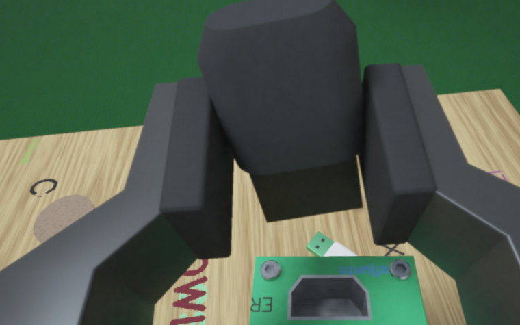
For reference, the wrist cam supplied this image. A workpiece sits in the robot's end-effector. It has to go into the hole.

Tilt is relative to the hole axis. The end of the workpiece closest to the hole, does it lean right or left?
It leans right.

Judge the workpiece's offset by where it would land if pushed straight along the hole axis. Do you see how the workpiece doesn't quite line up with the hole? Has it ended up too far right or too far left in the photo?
It's ended up too far left.

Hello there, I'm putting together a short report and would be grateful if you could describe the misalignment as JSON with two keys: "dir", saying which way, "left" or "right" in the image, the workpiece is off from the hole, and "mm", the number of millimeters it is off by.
{"dir": "left", "mm": 4.8}

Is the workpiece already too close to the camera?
No

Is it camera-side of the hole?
No.

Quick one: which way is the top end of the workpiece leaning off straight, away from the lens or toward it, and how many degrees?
Away from the lens, 6°

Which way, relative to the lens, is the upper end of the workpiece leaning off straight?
Away from the lens

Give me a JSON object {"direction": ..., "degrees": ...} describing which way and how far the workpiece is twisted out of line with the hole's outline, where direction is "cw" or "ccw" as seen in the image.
{"direction": "ccw", "degrees": 4}

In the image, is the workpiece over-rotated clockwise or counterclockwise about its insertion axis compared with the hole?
counterclockwise
